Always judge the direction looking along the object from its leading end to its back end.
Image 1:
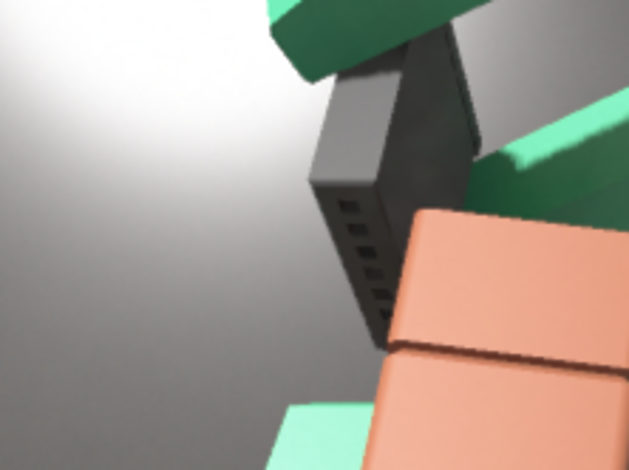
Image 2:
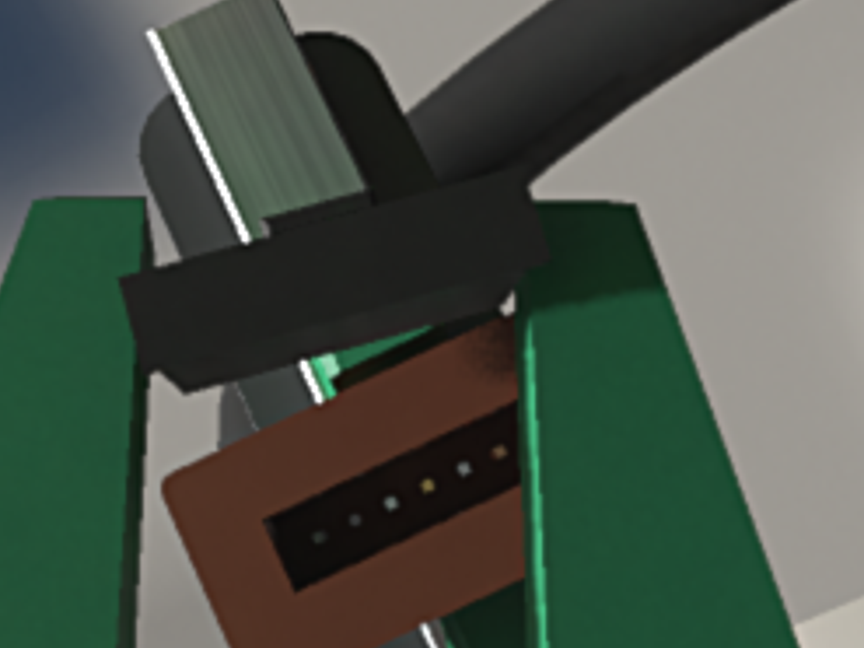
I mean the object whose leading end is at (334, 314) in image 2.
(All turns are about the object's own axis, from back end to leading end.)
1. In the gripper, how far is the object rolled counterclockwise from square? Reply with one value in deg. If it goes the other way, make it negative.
-16

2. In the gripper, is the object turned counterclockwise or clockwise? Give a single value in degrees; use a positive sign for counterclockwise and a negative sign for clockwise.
-16
